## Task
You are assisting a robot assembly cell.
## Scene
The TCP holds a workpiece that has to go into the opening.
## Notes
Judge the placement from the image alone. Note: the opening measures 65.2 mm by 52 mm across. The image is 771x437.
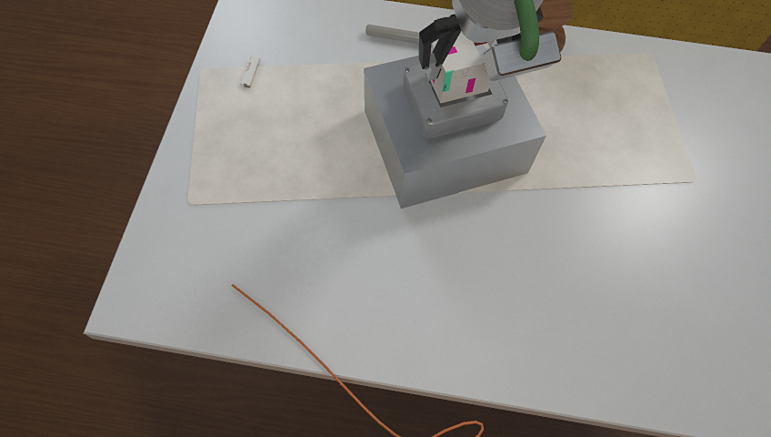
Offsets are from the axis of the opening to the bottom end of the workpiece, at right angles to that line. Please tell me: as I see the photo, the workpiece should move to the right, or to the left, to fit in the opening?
To the right
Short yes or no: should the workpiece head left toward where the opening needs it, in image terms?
No
